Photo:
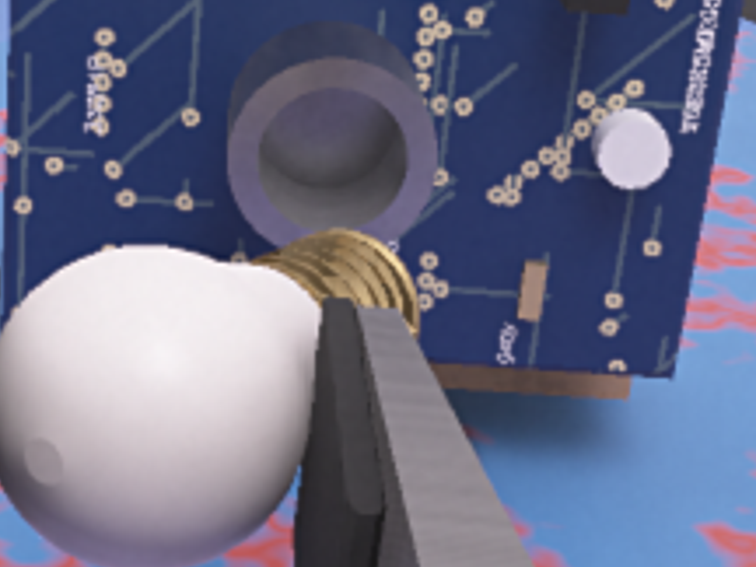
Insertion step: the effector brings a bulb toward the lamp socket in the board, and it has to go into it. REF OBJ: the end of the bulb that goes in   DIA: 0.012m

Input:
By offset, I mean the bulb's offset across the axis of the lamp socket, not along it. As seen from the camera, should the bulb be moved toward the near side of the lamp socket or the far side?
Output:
near
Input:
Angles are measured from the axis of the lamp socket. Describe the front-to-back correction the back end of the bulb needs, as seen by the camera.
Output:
Leaning away from the camera
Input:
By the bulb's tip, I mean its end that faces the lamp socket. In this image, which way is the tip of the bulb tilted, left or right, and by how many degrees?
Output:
Right, 32.5 degrees
